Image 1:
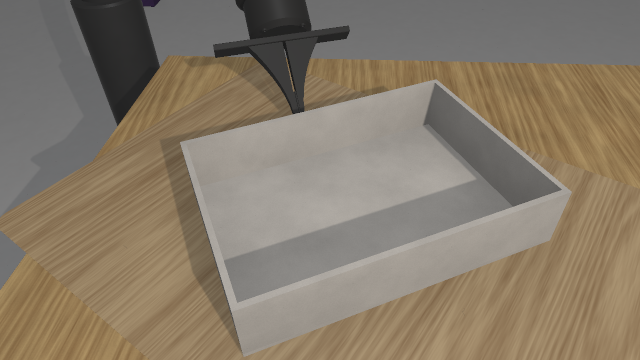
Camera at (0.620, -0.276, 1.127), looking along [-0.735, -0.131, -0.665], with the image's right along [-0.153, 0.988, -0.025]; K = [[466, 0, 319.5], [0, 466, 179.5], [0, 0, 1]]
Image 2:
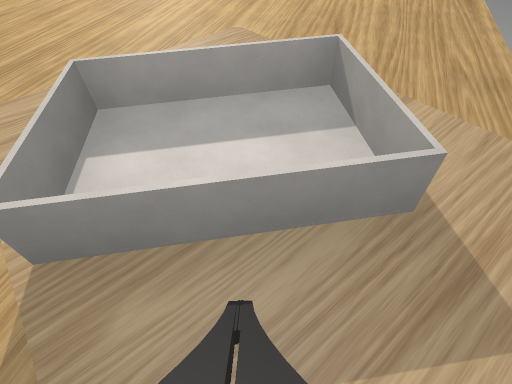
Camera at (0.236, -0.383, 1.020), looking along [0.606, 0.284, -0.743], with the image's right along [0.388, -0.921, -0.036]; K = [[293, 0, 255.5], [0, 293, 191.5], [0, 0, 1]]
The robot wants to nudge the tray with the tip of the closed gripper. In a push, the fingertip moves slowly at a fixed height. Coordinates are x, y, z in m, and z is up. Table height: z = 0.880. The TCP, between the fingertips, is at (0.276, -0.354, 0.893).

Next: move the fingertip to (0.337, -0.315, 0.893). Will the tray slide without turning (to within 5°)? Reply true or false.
true
